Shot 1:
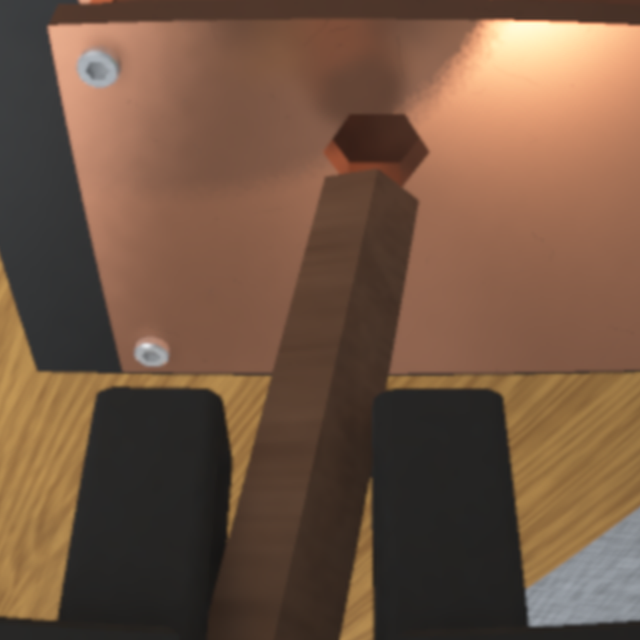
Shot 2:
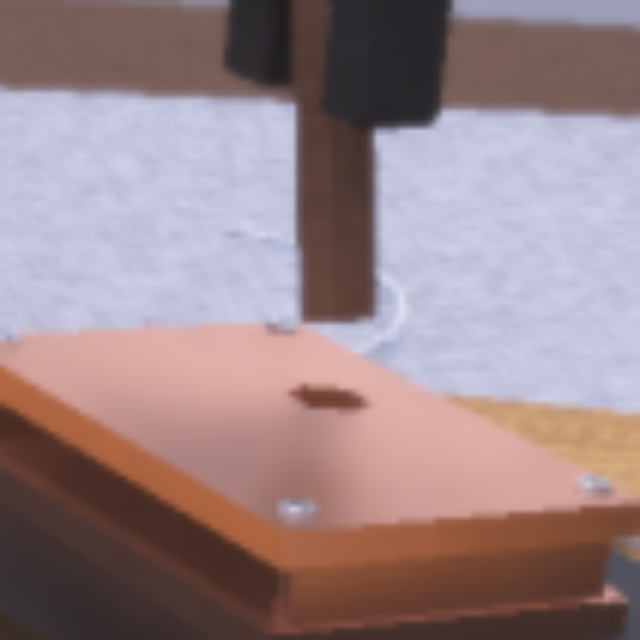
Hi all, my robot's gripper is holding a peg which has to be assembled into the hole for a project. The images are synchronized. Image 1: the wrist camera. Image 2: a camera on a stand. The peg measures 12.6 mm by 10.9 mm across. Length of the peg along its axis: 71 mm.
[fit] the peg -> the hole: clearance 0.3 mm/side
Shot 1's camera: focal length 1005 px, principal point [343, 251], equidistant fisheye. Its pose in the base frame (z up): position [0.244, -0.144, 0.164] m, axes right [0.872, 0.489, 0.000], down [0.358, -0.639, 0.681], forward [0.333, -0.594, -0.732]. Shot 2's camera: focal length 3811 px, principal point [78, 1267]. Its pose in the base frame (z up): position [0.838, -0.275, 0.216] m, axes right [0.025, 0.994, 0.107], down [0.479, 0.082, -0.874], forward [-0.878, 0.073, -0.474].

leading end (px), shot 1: [366, 207]
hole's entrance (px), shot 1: [376, 151]
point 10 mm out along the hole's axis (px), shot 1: [378, 204]
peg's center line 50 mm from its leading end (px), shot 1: [275, 616]
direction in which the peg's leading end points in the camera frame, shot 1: [0.17, -0.72, 0.67]
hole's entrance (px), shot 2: [328, 398]
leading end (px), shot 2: [338, 317]
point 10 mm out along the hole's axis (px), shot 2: [338, 330]
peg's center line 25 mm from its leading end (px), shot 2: [335, 138]
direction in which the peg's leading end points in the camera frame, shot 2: [0.04, 0.92, 0.38]
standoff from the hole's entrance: 11.5 mm
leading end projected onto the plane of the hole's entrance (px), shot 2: [327, 395]
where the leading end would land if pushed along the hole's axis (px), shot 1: [365, 146]
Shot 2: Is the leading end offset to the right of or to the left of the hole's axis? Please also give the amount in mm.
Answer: left, 0.2 mm
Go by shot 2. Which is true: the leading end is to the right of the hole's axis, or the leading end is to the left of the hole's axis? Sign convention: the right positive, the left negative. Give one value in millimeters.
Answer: -0.2
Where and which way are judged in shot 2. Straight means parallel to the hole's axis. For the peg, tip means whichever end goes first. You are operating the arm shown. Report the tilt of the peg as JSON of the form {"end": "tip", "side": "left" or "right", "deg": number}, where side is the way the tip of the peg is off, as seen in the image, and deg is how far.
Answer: {"end": "tip", "side": "right", "deg": 9}
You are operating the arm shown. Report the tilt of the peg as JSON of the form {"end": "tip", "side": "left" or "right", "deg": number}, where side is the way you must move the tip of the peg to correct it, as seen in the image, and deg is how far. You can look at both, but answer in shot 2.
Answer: {"end": "tip", "side": "left", "deg": 9}
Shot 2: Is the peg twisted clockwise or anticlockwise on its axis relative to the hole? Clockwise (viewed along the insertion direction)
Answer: anticlockwise
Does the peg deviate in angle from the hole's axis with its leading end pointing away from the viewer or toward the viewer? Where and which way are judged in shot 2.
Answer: toward
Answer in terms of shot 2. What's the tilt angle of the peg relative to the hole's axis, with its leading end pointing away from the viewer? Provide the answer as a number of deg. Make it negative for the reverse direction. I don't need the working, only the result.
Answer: -5
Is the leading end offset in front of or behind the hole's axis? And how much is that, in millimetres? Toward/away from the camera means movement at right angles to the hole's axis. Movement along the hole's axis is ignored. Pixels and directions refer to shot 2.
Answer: behind, 1.6 mm
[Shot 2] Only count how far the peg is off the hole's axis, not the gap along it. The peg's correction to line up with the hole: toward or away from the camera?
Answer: Toward
